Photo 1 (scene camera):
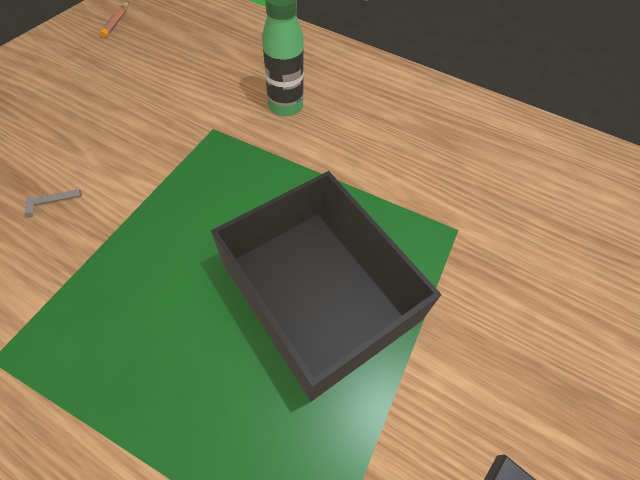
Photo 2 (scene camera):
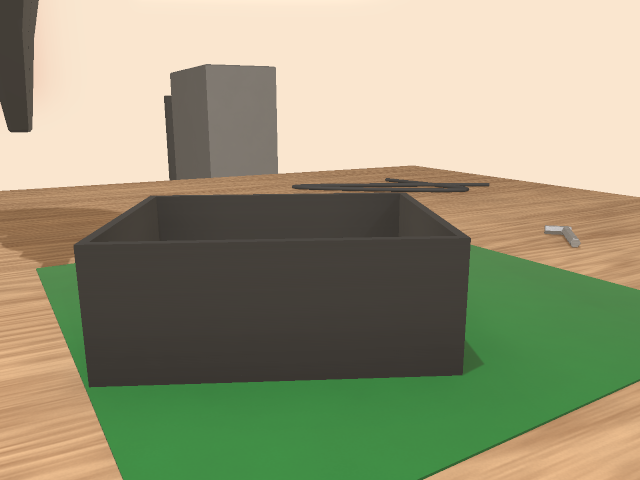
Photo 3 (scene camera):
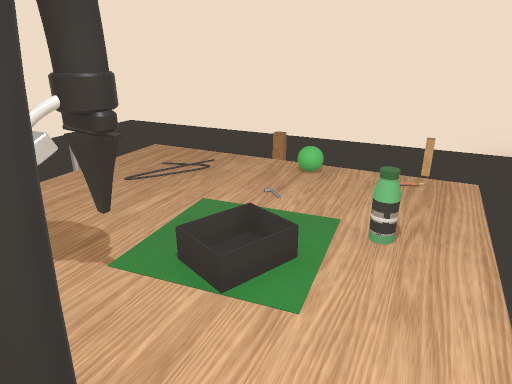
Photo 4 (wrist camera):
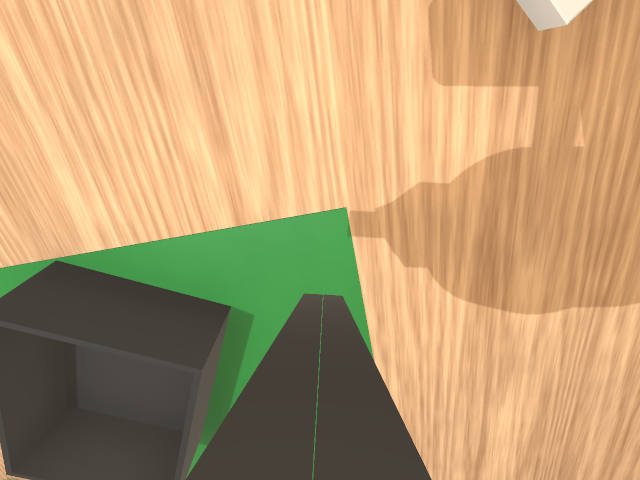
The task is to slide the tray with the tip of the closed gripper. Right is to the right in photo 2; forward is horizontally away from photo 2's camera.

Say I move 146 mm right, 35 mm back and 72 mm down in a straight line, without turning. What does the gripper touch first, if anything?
The tray
